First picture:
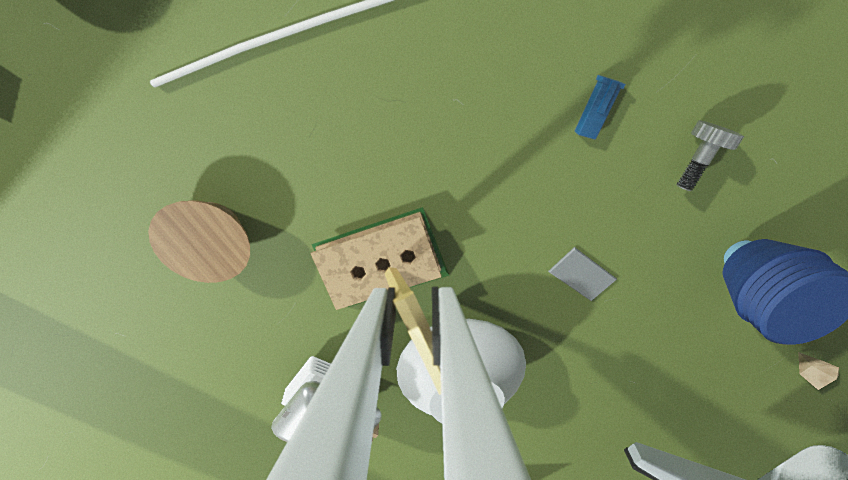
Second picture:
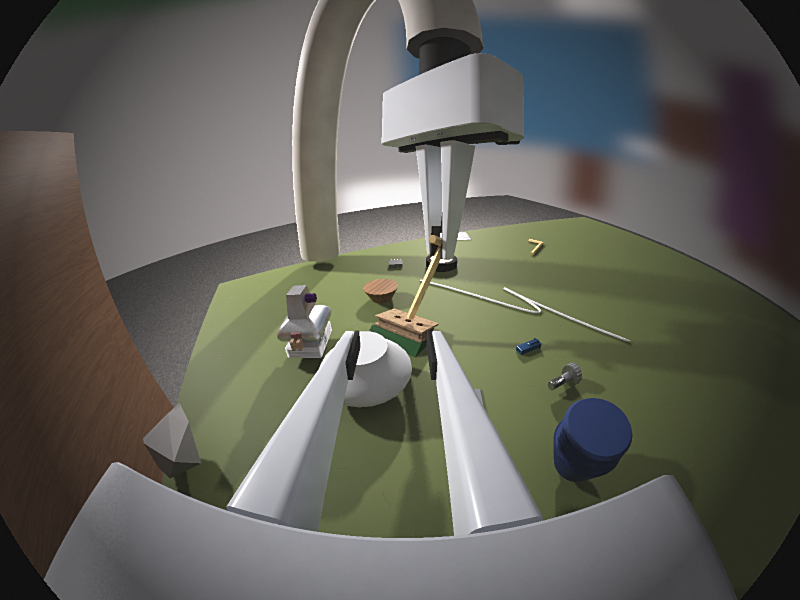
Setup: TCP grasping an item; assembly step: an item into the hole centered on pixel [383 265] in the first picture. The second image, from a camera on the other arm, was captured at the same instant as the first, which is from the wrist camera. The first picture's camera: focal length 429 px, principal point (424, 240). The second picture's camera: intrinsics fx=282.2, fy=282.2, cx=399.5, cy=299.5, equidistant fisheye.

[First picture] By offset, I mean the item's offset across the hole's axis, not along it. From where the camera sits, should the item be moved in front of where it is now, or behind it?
in front

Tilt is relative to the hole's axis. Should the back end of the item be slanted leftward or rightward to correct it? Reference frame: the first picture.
It should be slanted leftward.

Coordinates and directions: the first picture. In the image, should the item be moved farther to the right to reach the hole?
No

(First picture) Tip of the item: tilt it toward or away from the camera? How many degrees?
Toward, 17°

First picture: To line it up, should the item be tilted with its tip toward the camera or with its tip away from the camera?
Tilt it 17° with its tip toward the camera.

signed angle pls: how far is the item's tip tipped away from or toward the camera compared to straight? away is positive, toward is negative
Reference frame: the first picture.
+17°
